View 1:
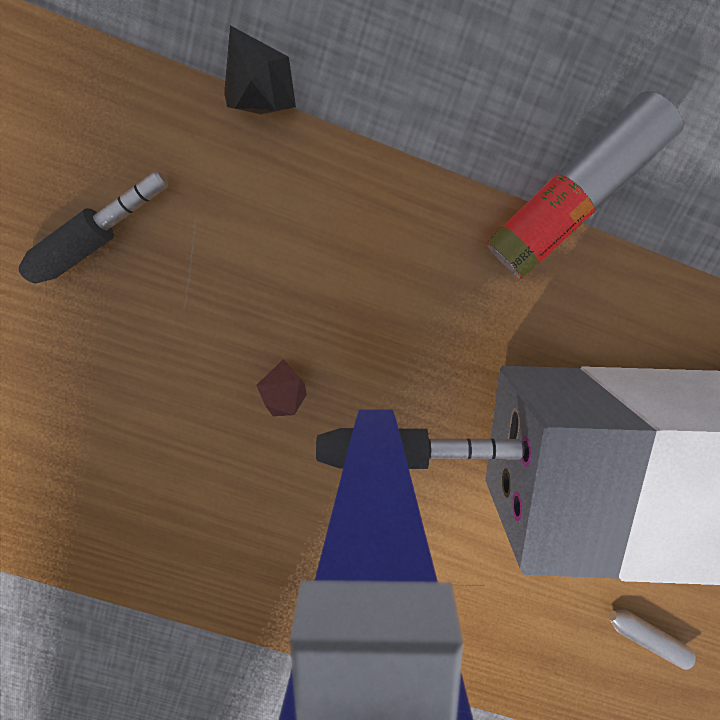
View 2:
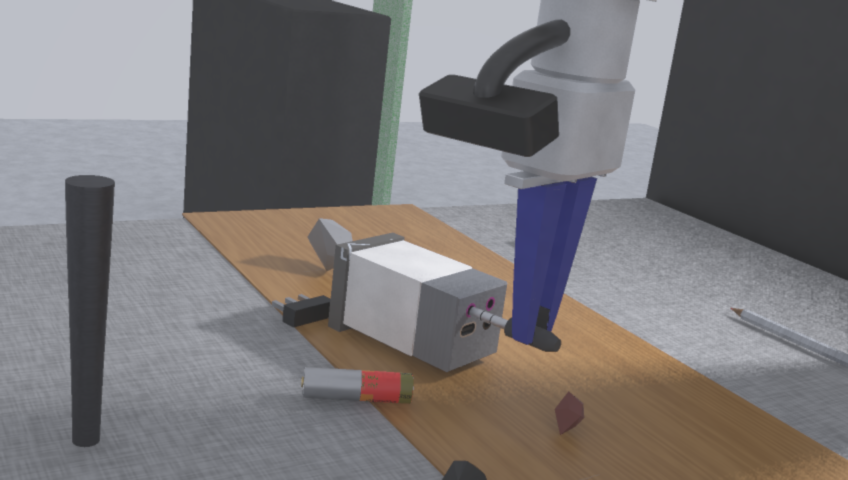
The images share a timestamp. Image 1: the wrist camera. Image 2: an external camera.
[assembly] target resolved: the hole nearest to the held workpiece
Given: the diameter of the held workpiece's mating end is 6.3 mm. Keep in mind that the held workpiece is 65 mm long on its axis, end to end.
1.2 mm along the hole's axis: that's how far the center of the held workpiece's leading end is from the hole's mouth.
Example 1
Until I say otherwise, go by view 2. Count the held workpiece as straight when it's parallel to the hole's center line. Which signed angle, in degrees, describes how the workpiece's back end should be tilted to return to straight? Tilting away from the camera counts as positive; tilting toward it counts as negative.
-2°
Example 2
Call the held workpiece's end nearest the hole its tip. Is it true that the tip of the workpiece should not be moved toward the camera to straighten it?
Yes
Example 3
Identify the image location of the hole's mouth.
(470, 310)
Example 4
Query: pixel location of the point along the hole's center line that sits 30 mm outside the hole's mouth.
(508, 326)
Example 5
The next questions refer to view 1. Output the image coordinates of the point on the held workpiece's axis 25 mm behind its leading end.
(442, 448)
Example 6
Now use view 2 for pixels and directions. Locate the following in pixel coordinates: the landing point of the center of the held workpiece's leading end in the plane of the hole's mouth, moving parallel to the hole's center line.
(469, 310)
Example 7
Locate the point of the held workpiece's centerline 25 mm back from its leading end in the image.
(503, 323)
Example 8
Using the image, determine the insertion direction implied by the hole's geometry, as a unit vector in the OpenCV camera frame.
[-0.75, -0.28, 0.60]
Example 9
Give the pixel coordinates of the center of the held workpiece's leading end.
(471, 311)
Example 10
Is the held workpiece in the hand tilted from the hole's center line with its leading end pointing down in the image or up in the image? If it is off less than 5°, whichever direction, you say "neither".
neither
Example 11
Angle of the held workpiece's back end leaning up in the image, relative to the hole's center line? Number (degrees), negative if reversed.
1
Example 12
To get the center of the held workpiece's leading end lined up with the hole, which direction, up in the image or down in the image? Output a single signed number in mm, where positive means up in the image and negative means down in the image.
0
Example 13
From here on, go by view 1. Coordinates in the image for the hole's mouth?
(525, 451)
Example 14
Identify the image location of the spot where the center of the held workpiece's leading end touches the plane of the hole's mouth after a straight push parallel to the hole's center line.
(526, 449)
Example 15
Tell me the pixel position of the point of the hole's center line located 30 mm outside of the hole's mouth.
(430, 448)
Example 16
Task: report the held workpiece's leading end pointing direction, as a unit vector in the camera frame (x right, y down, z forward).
[1.00, 0.00, -0.03]
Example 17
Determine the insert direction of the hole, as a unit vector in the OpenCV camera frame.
[1.00, 0.03, -0.02]
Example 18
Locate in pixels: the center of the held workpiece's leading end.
(522, 449)
